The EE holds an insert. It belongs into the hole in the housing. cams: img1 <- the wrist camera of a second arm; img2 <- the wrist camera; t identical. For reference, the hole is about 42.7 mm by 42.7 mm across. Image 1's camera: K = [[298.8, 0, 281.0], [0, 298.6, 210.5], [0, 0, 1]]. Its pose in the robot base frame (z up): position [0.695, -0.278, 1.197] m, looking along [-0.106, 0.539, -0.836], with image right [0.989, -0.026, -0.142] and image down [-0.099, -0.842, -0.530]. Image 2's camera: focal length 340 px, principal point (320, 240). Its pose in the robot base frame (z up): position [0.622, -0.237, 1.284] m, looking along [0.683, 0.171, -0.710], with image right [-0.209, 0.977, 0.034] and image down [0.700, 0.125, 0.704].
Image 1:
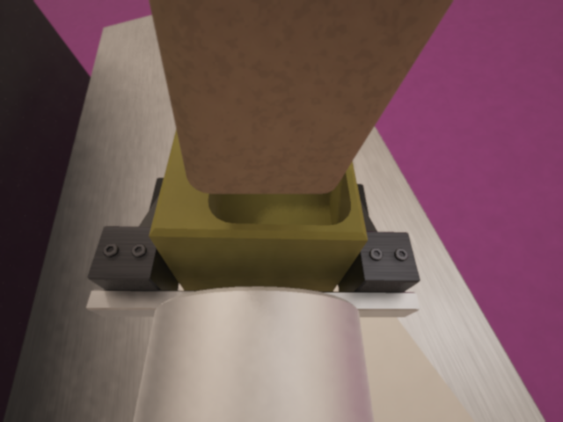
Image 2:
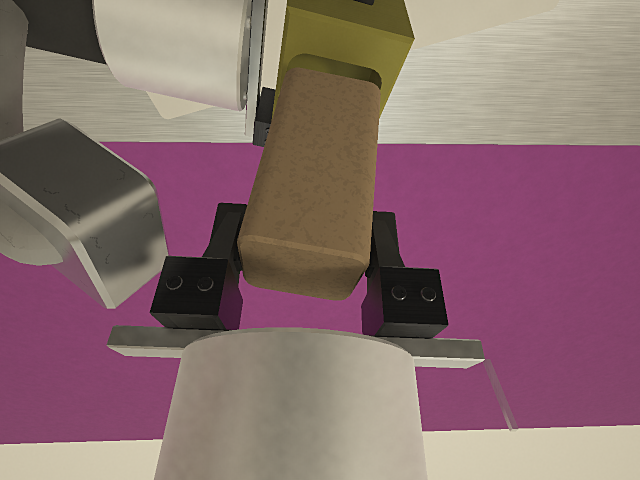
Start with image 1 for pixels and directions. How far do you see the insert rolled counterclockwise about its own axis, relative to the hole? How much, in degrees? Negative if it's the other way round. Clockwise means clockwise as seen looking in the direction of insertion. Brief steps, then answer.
Across its tip, its midline runs from (193, 132) to (325, 137)
Matched to the hole, that would run from (193, 127) to (326, 141)
So it's rolled about 5° counterclockwise
So: +5
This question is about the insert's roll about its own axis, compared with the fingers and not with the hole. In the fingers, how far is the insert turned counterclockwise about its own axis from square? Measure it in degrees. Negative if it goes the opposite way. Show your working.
Across its tip, its midline runs from (193, 132) to (325, 137)
Square in the fingers, that would run from (193, 135) to (324, 133)
So it's rolled about 4° clockwise
So: -4
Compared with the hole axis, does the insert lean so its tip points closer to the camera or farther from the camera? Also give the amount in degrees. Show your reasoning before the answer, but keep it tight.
If it were straight, the insert would be seen about 47° from end-on
It's seen about 41° from end-on
Its tail end leans 47 - 41 = 6° closer to the camera, so its tip points farther from the camera
So: Farther, 6°
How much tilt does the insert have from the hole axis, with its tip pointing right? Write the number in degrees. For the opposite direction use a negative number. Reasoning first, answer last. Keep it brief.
Tip at (262, 134)
30 mm back along its center line: (279, 27)
If it were straight, that would be at (264, 16)
The difference has a component of 15.5 px right
At about 5.28 px/mm, that's 15.5 / 5.28 = 2.9 mm
Its tail end leans asin(2.9 / 30) = 6° that way, so its tip points left
So: -6
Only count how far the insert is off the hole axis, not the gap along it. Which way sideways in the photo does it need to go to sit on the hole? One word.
right
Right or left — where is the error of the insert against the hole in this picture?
Left
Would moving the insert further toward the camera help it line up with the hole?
No
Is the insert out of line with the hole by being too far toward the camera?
Yes
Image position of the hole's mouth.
(280, 167)
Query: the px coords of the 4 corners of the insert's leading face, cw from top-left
(195, 82), (316, 91), (336, 192), (190, 192)
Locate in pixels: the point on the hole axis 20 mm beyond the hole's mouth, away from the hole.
(285, 117)
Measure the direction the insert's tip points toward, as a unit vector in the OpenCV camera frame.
[-0.16, 0.45, 0.88]
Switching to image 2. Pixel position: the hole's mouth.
(327, 104)
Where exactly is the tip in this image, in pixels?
(327, 113)
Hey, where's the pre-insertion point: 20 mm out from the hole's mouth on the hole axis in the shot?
(327, 132)
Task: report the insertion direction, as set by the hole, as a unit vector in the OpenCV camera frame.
[0.01, -0.84, 0.55]
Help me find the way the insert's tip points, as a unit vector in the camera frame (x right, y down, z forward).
[0.13, -0.86, 0.49]
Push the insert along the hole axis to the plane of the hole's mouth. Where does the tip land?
(327, 92)
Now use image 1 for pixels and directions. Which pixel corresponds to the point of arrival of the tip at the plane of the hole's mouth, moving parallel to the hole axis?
(261, 170)
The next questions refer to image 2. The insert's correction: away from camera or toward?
Away from the camera.
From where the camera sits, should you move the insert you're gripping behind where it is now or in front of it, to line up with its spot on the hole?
Behind
